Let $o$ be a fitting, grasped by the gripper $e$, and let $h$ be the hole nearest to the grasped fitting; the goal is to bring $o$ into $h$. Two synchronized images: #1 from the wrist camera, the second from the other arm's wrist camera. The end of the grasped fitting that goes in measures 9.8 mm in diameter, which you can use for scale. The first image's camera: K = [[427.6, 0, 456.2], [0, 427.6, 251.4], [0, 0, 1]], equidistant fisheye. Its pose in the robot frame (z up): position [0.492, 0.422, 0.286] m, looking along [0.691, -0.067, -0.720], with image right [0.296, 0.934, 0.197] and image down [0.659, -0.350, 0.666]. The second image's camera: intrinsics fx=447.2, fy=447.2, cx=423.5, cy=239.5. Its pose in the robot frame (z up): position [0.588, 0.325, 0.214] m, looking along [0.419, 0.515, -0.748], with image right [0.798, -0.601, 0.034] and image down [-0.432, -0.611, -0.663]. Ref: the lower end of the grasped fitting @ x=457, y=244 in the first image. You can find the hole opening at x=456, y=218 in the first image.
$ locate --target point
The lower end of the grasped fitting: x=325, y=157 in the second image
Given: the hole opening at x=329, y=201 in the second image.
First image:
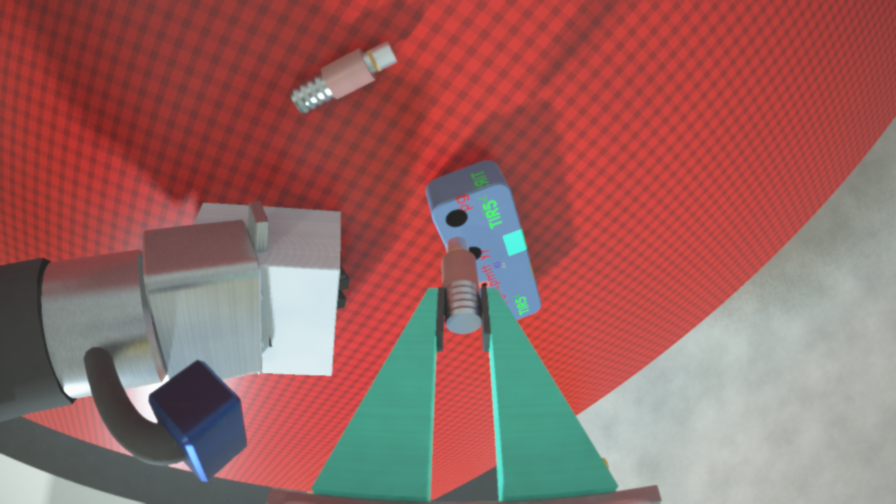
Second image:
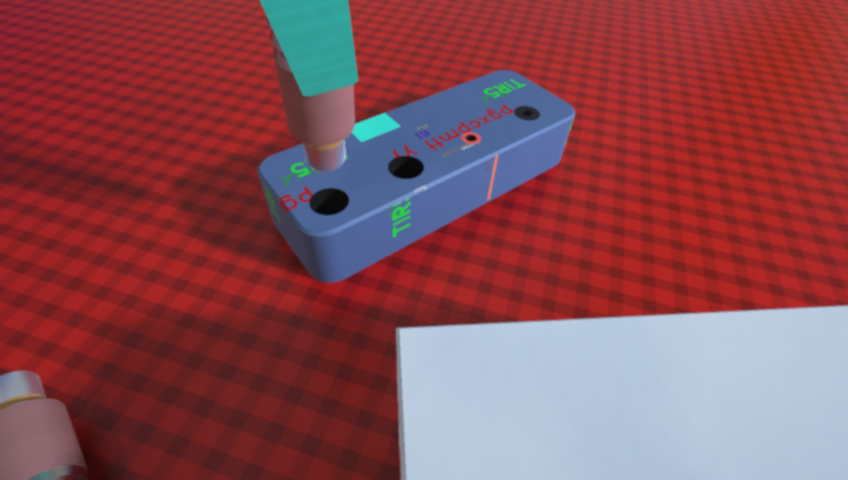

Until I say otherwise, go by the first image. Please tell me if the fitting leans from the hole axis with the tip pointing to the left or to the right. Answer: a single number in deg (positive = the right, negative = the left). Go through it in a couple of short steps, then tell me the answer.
Tip at x=457, y=244
30 mm back along its center line: x=461, y=294
If it were straight, that would be at x=471, y=292
The difference has a component of 10.4 px to the left
At about 2.47 px/mm, that's 10.4 / 2.47 = 4.2 mm
Its rear end leans asin(4.2 / 30) = 8° that way, so its tip points to the right
Final answer: +8
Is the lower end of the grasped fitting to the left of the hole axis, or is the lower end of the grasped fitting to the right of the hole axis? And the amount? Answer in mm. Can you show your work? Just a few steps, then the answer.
Tip at x=457, y=244, hole at x=456, y=218
Gap along the axis ≈ 17.8 mm
Pushed straight in, it lands at x=449, y=220
Its miss has a component of 7.1 px to the left
Scale that way ≈ 2.06 px/mm
Offset = 7.1 / 2.06 = 3.4 mm
Final answer: left, 3.4 mm
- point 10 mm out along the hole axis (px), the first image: x=460, y=231
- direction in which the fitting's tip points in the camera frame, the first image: [-0.06, -0.69, 0.72]
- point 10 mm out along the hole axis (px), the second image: x=324, y=174
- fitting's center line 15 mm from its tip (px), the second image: x=320, y=109
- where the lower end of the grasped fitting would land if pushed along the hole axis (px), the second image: x=334, y=208
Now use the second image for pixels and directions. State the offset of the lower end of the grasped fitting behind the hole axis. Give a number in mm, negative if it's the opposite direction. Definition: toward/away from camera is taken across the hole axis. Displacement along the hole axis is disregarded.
-3.3
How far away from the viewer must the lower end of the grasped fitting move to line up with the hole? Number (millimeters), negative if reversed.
+3.3
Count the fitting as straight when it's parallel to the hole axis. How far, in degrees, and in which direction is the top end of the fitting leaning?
2° to the right
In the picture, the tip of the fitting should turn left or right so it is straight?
right
